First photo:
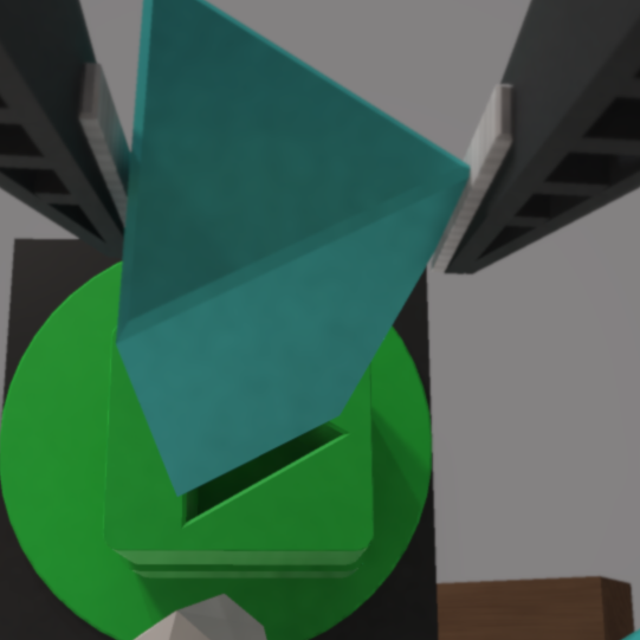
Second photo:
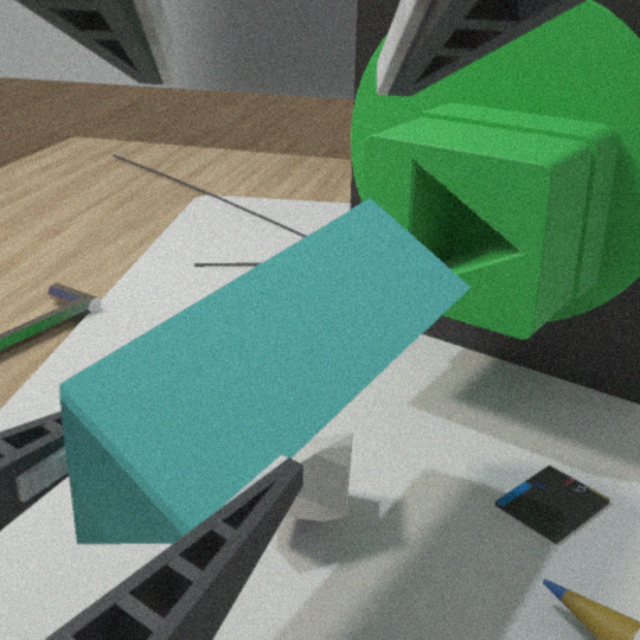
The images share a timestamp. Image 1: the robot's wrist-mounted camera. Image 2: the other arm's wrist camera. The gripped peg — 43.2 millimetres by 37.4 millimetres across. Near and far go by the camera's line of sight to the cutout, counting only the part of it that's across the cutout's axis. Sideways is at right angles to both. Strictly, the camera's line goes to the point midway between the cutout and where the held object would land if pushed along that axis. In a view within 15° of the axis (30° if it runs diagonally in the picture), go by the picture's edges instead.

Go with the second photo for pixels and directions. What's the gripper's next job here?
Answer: Swing the gripped peg's tail end 4° up in the image, pivoting on its tip. Roll it 2° counterclockwise, as seen from its tail end. Shift the gripped peg 1 mm up in the image. Then slide it straight in.
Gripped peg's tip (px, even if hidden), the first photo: (235, 410)
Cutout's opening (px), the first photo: (240, 432)
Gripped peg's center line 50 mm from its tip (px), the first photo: (238, 356)
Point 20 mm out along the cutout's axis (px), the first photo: (237, 415)
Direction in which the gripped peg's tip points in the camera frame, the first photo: [-0.08, 0.18, 0.98]
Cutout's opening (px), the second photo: (444, 234)
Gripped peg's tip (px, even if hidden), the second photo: (401, 265)
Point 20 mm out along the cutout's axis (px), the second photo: (417, 250)
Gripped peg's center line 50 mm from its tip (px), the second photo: (321, 327)
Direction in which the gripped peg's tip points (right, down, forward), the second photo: [0.56, -0.32, 0.76]
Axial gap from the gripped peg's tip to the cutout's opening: 31 mm
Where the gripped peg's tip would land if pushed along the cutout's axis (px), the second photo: (444, 239)
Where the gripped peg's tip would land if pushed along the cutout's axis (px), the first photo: (240, 439)
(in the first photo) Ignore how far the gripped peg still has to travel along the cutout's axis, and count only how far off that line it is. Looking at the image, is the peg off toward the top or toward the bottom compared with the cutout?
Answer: It's off toward the bottom of the image.
